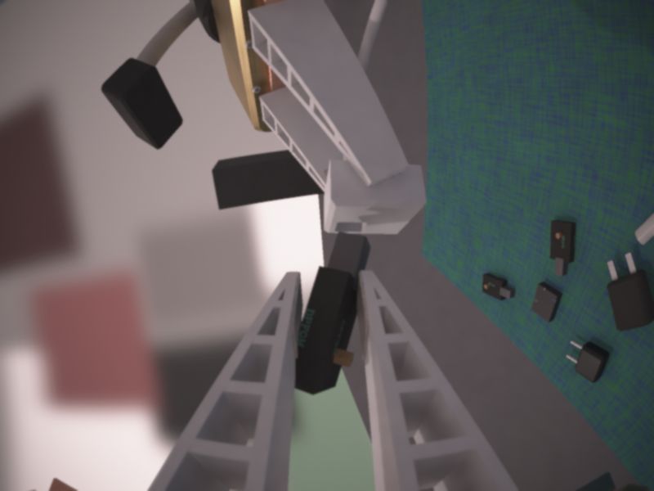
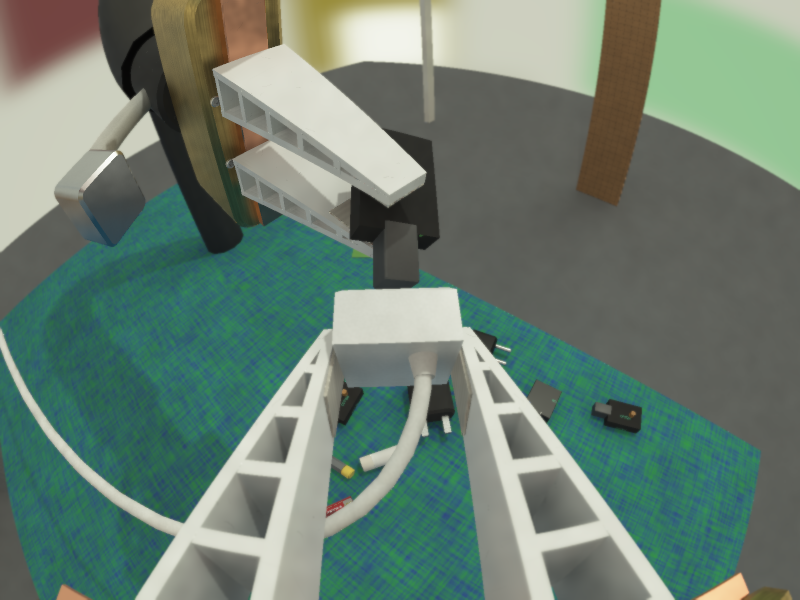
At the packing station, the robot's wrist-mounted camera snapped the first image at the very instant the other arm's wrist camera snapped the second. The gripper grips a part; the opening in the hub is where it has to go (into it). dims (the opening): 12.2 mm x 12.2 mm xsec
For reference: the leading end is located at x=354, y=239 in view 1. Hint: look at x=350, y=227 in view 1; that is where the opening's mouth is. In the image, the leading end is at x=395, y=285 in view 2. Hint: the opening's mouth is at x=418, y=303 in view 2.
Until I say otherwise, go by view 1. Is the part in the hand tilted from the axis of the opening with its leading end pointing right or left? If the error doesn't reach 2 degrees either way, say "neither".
Right
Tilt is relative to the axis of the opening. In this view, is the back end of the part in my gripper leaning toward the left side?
Yes
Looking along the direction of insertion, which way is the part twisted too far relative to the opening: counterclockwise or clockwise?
counterclockwise
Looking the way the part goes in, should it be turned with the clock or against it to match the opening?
With it
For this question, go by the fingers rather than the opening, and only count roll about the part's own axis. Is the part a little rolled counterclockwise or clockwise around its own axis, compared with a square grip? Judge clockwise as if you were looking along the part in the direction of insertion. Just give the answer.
Counterclockwise
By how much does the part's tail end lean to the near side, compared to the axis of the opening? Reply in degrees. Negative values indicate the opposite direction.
2.4
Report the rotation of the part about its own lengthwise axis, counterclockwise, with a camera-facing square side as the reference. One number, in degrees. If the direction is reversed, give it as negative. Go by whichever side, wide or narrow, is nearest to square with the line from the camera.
16.8
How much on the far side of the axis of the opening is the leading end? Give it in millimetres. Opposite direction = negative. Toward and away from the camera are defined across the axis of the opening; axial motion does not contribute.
-6.5
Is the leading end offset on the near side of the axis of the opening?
Yes
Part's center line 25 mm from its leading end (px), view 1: x=337, y=301
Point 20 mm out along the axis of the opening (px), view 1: x=351, y=274
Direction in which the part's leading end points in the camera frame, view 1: [0.28, -0.92, 0.27]
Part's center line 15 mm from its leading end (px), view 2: x=394, y=241
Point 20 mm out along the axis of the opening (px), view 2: x=414, y=252
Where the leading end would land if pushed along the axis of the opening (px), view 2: x=396, y=305
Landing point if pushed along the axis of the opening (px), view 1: x=354, y=221
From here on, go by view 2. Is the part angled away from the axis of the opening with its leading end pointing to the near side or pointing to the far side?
Far side
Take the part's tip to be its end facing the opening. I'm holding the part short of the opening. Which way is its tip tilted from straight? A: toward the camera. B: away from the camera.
B
